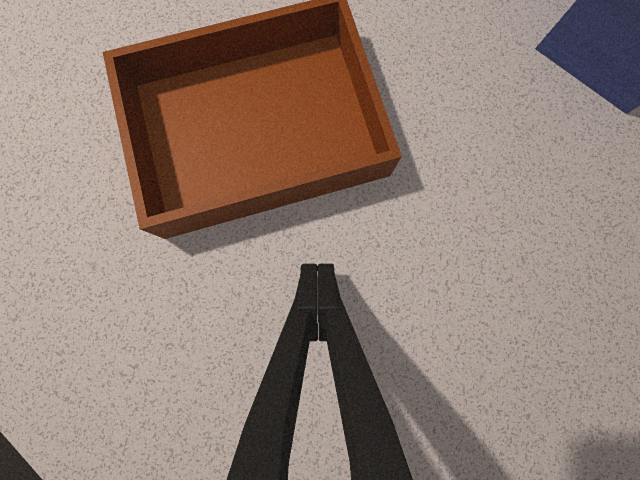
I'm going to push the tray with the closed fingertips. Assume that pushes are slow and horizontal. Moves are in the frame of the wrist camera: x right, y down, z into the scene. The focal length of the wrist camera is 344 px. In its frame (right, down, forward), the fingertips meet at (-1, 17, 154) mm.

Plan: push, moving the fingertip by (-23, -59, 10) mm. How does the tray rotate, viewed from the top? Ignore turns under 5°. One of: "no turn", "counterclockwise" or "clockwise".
no turn

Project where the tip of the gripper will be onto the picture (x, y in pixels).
(269, 151)

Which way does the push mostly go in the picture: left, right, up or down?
up

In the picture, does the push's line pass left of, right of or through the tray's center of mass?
Through it

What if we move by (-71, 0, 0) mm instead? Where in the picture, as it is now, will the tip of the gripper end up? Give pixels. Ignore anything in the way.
(158, 278)
